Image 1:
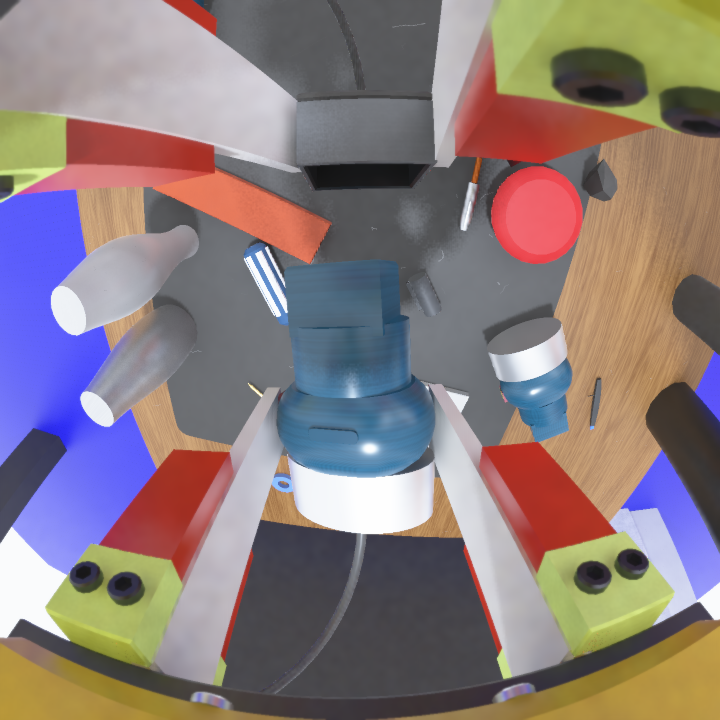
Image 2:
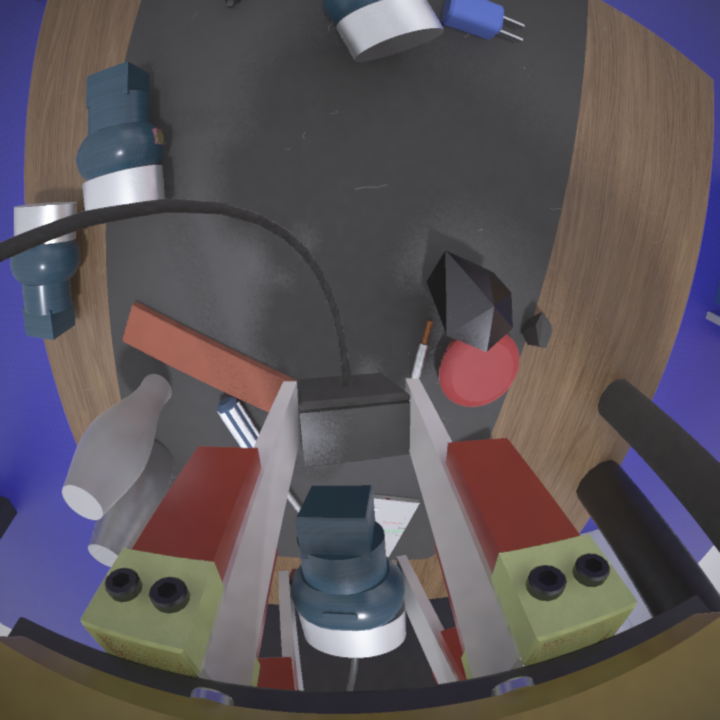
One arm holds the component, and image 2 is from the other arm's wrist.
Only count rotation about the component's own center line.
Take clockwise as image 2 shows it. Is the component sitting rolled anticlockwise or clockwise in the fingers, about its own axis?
Clockwise
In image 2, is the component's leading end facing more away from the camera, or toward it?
Toward
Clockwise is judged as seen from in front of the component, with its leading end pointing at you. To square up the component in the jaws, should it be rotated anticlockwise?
Yes
